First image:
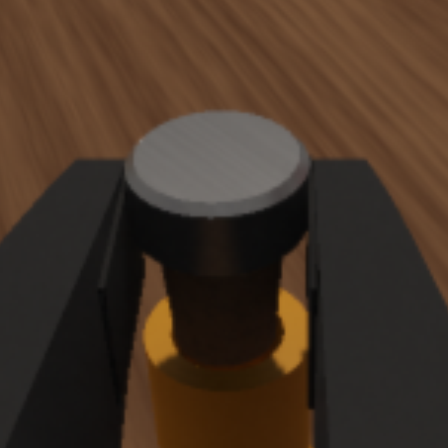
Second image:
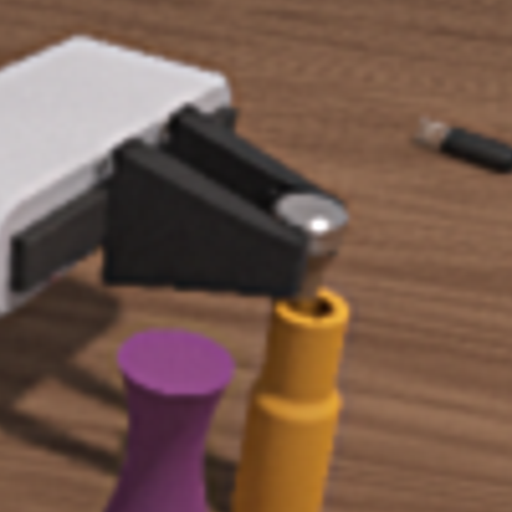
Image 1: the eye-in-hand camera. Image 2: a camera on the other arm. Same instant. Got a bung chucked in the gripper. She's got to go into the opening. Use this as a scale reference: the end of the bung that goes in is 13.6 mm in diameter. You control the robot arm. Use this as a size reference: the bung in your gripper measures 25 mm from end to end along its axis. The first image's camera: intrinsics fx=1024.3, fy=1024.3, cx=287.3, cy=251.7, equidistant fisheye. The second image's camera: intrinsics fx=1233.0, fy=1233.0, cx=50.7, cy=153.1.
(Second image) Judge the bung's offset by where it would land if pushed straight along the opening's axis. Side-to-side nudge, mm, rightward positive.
3.8 mm

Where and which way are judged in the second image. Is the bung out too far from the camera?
Yes

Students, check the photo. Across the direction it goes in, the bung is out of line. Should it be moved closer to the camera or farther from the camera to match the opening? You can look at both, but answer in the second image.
Closer

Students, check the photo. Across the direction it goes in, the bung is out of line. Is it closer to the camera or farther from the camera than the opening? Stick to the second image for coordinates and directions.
Farther
